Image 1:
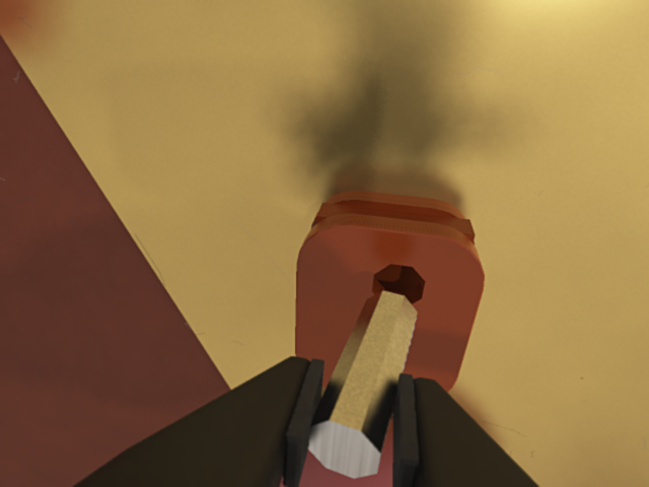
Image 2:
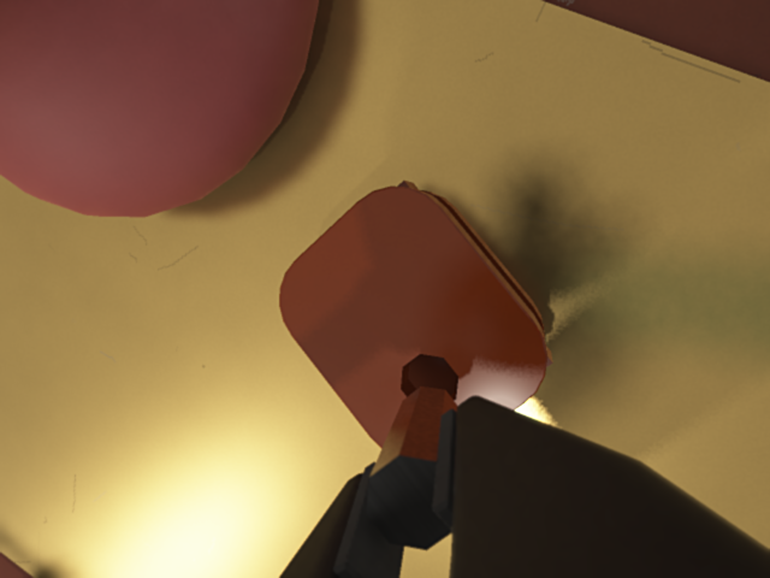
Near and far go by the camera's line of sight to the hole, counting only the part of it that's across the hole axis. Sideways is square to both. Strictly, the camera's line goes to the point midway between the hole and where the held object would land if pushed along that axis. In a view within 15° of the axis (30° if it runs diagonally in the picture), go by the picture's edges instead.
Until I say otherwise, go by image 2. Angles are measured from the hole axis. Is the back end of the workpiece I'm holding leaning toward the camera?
Yes.

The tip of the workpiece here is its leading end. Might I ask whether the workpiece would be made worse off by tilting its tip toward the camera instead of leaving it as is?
No

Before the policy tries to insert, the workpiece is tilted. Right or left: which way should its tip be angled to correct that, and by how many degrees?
Right, 4 degrees

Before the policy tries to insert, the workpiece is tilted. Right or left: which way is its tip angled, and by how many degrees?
Left, 4 degrees

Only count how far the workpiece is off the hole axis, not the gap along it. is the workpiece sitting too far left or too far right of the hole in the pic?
too far right
